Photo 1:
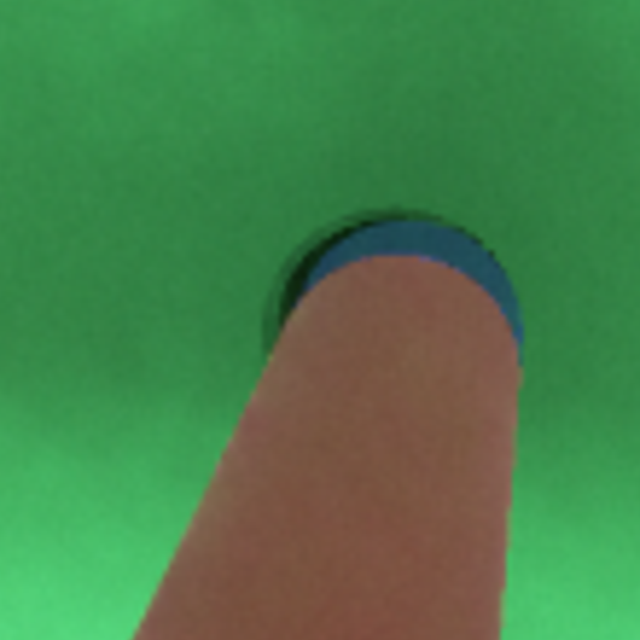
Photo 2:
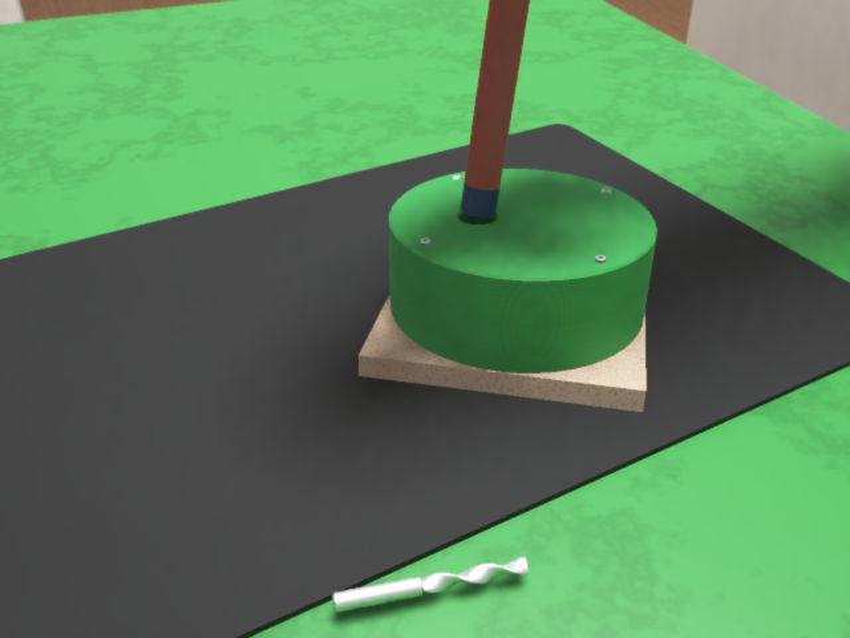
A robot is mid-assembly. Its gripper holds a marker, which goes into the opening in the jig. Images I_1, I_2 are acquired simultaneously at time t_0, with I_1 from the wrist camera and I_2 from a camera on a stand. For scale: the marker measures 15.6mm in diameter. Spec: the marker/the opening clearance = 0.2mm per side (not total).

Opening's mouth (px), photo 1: (391, 332)
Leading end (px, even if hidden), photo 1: (409, 328)
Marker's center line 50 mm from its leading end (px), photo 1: (352, 539)
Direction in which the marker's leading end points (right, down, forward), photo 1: [0.08, 0.04, 1.00]
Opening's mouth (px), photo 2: (477, 216)
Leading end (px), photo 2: (477, 212)
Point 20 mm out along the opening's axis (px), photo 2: (479, 172)
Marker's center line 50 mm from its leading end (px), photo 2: (494, 98)
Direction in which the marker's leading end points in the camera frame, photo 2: [-0.11, 0.87, 0.49]
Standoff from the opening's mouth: 2 mm
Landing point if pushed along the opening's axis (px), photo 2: (477, 217)
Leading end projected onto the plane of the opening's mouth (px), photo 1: (408, 318)

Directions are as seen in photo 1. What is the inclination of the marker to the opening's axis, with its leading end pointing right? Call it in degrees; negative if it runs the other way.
5

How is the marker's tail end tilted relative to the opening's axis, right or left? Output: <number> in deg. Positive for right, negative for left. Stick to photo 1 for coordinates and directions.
-5

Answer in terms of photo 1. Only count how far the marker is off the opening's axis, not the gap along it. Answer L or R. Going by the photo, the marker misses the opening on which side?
R

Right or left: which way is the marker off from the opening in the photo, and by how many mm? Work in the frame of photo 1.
Right, 1 mm

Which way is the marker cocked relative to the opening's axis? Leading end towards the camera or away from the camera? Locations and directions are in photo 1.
Away

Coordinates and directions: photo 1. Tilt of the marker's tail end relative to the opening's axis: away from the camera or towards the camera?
Towards

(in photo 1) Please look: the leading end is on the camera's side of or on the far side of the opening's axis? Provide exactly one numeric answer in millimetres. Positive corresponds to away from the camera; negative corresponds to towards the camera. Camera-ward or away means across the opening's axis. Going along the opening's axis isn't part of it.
-1

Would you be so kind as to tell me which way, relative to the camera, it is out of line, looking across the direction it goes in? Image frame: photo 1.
Toward the camera
